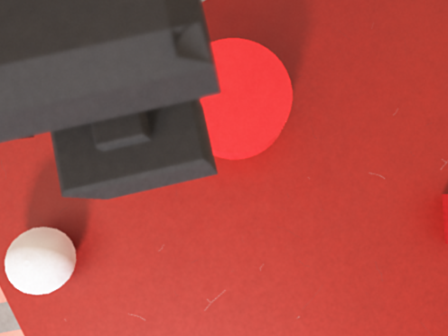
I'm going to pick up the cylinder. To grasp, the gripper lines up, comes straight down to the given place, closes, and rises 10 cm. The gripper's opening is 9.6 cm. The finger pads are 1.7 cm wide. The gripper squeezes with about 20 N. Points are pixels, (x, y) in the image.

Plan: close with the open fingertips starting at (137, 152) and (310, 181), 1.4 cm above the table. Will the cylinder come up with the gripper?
No.
